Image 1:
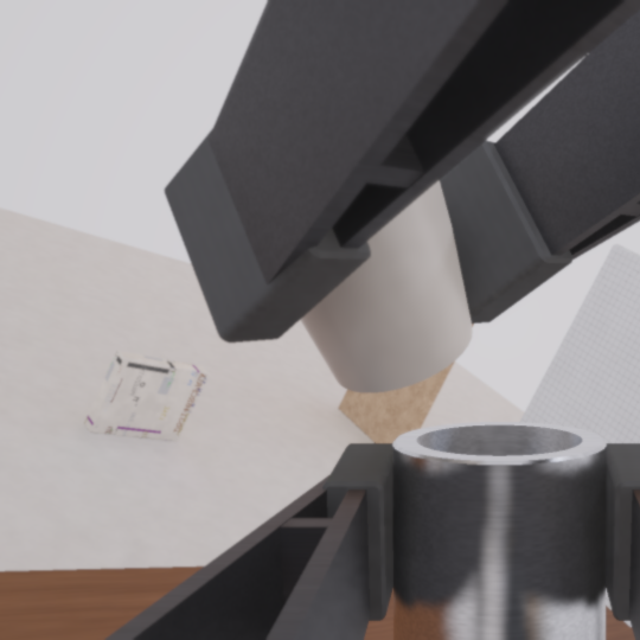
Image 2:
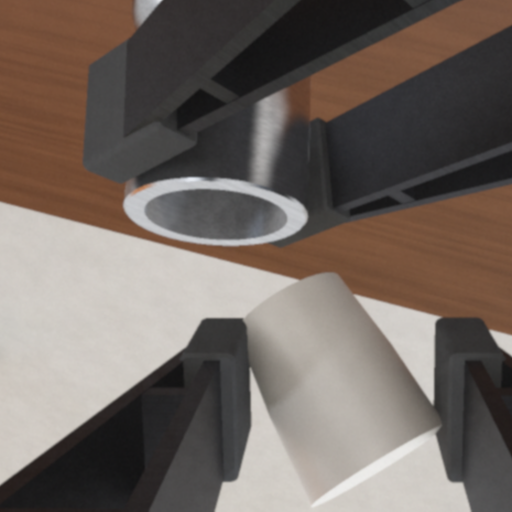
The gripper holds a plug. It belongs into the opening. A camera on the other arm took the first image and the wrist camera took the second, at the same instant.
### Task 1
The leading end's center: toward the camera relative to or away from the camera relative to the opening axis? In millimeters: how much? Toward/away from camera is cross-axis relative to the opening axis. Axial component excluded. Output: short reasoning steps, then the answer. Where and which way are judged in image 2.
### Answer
Image 2: leading end at (289, 306), opening at (216, 216)
Image 1: leading end at (403, 349), opening at (499, 438)
Let g be the gap along the axis, d the offset away from image 2's camera, and s the offset to the right in image 2
s ≈ 13.3 mm
In image 2 it looks 14.6 mm out along the axis: 0.94 g + 0.35 d - 0.02 s = 14.6
In image 1 it looks -13.5 mm across the axis (right is positive): -0.72 d - 0.69 s = -13.5
Solving: g = 13.6 mm, d = 6.0 mm
Final answer: Away, 6.0 mm
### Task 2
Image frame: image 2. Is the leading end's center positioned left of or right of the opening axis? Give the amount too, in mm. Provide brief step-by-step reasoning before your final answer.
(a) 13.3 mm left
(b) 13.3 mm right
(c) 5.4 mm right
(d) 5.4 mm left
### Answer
Leading end at (289, 306), opening at (216, 216)
Gap along the axis ≈ 13.7 mm
Pushed straight in, it lands at (291, 232)
Its miss has a component of 75.8 px right
Scale that way ≈ 5.7 px/mm
Offset = 75.8 / 5.7 = 13.3 mm
Final answer: b
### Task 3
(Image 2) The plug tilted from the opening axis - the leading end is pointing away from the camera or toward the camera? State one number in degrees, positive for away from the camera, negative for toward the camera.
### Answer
7
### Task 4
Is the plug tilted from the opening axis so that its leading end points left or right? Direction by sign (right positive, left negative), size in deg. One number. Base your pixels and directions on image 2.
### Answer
-30
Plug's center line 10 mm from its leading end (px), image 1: (379, 287)
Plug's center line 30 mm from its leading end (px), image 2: (378, 463)
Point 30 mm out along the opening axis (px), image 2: (203, 394)
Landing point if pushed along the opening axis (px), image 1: (403, 446)
